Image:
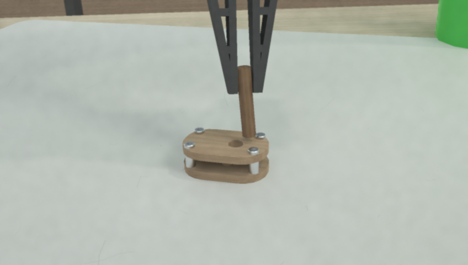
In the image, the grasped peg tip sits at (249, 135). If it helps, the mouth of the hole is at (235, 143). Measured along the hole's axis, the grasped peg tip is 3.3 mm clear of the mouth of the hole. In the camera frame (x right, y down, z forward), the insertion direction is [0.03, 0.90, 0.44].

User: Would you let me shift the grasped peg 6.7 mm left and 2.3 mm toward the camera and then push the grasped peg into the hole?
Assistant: No. Swing the grasped peg's tail end 3° right and 2° toward the camera, pivoting on its tip. Then make that move, and slide it straight in.
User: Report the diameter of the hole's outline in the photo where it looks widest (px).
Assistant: 15 px
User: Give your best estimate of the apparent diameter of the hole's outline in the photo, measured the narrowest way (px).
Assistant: 7 px
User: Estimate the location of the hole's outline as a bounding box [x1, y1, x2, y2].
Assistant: [228, 140, 243, 147]
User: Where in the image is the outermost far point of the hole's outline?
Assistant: (235, 140)
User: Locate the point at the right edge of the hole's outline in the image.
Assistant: (243, 143)
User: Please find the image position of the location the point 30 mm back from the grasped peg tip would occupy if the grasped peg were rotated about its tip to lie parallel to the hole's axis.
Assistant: (248, 77)
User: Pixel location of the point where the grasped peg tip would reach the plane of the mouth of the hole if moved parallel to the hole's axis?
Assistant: (249, 141)
